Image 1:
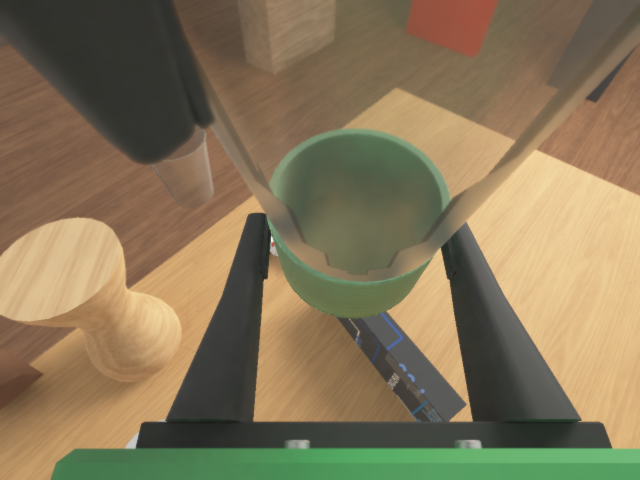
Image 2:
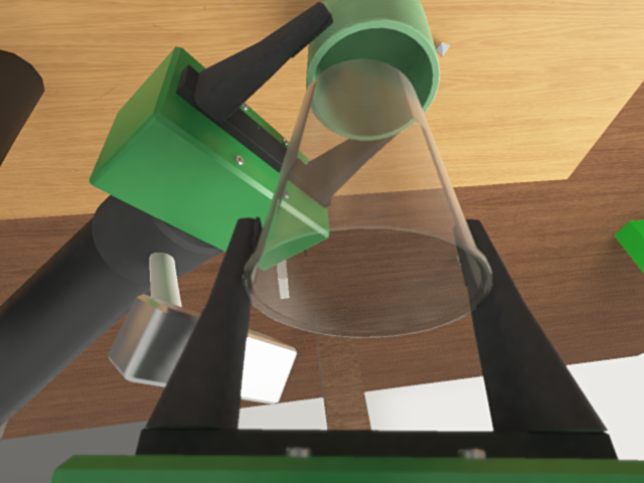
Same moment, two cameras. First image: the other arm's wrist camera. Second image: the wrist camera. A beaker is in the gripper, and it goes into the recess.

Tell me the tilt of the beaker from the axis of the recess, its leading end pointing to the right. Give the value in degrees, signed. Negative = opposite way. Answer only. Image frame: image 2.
1
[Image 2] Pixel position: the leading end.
[358, 115]
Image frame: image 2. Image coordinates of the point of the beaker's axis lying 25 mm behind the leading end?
[359, 154]
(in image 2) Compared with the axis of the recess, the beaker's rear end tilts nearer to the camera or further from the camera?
Nearer
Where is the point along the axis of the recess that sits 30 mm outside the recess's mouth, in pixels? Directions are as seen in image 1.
[366, 129]
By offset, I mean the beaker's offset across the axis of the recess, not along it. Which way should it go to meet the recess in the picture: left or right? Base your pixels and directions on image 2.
Right
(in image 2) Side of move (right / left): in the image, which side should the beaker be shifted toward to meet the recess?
Right
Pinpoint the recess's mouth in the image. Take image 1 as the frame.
[357, 197]
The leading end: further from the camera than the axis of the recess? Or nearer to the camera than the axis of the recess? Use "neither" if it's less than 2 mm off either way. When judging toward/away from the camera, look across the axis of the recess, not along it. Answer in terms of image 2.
Further
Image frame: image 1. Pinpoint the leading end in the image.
[361, 195]
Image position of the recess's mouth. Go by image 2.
[371, 89]
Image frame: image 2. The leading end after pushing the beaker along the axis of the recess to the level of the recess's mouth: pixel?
[357, 98]
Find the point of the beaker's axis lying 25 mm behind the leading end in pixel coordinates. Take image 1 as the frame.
[367, 132]
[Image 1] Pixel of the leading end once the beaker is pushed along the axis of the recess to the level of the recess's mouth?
[358, 217]
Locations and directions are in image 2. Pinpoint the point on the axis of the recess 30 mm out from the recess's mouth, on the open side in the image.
[375, 134]
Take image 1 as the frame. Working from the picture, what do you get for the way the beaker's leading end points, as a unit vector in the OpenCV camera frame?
[0.05, 0.44, 0.90]
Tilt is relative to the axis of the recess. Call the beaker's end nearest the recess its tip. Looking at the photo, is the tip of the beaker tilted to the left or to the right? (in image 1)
To the right.
